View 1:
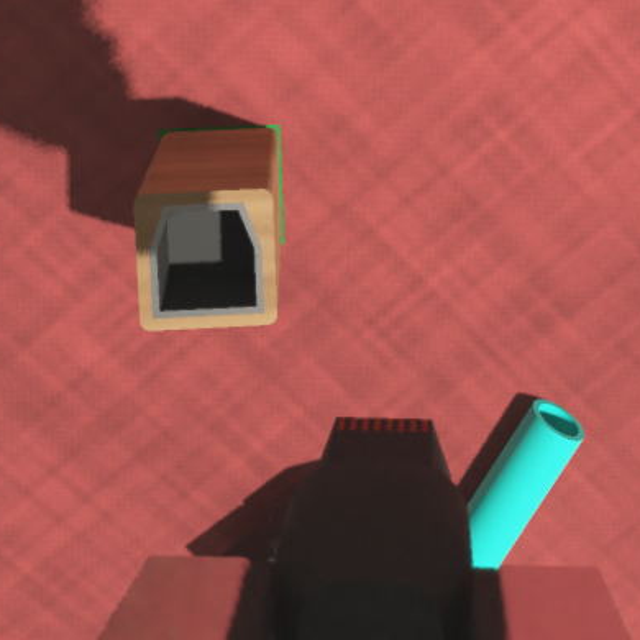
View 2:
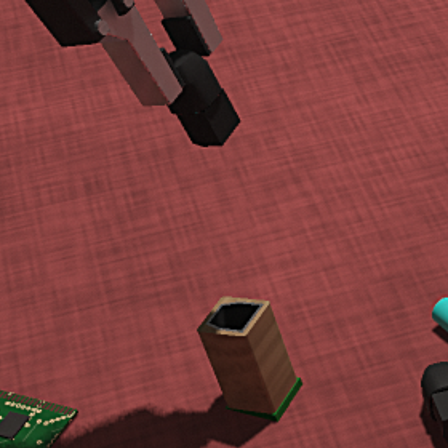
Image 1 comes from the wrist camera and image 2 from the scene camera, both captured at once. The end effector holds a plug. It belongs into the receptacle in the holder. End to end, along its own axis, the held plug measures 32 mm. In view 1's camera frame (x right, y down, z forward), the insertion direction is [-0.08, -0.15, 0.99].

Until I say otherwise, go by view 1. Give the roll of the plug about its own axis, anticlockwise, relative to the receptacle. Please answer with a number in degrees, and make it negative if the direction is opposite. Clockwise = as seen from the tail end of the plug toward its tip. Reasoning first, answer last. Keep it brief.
Across its tip, its midline runs from (314, 486) to (451, 490)
Matched to the receptacle, that would run from (314, 489) to (451, 487)
So it's rolled about 2° clockwise
Answer: -2
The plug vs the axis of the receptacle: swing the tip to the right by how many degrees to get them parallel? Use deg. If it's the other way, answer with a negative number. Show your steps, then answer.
Tip at (382, 488)
20 mm back along its center line: (375, 583)
If it were straight, that would be at (397, 609)
The difference has a component of 23.8 px to the left
At about 11.55 px/mm, that's 23.8 / 11.55 = 2.1 mm
Its tail end leans asin(2.1 / 20) = 6° that way, so its tip points to the right
Answer: -6
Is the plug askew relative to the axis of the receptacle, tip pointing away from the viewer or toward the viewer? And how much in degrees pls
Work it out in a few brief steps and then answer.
If it were straight, the plug would be seen about 30° from end-on
It's seen about 23° from end-on
Its tail end leans 30 - 23 = 7° toward the viewer, so its tip points away from the viewer
Answer: away, 7 degrees
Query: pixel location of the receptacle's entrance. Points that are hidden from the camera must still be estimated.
(206, 260)
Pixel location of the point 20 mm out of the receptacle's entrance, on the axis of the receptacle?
(195, 311)
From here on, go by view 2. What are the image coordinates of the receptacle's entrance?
(233, 316)
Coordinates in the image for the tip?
(215, 134)
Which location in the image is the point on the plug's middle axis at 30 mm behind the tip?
(175, 63)
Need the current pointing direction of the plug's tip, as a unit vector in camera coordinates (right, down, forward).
[0.34, 0.69, 0.64]
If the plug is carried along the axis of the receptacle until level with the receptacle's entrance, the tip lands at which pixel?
(266, 279)
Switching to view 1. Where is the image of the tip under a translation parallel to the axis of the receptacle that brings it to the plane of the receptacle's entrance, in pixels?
(355, 268)
